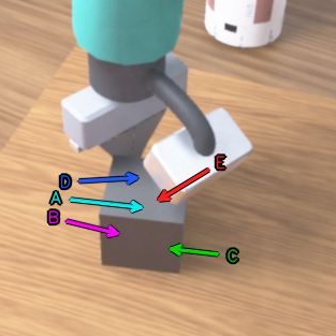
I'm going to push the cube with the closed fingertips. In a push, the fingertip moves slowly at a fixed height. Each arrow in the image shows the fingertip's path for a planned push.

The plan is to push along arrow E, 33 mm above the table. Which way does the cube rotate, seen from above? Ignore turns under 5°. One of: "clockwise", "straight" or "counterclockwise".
straight

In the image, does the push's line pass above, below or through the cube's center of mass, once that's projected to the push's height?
Through it

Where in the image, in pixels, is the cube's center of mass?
(146, 214)

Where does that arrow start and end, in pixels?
From (208, 170) to (159, 199)
